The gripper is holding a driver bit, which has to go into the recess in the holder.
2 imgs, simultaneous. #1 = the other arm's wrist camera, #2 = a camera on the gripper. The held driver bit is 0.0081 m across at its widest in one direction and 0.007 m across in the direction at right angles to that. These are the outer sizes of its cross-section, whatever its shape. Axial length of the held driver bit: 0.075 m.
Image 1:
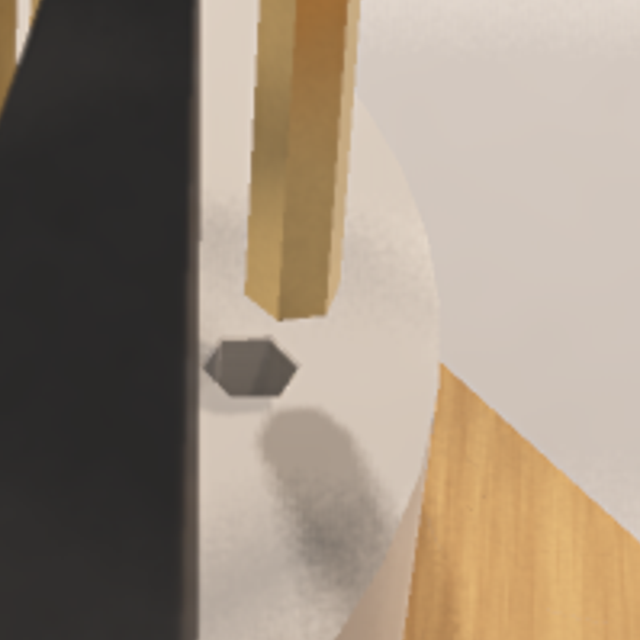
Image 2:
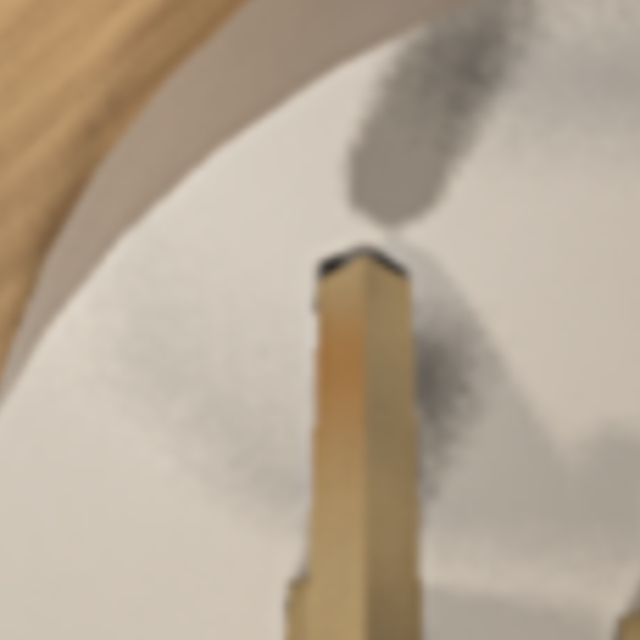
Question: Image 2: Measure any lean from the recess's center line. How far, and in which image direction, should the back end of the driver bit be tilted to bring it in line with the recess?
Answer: 2° to the left

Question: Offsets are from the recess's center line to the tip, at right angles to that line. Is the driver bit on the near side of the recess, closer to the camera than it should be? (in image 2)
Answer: Yes

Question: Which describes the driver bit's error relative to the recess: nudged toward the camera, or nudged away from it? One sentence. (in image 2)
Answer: It's nudged toward the camera.

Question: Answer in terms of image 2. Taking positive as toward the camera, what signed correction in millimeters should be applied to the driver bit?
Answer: -5 mm

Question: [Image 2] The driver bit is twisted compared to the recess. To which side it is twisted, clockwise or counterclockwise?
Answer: Counterclockwise

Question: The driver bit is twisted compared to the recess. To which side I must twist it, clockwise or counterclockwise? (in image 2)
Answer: Clockwise
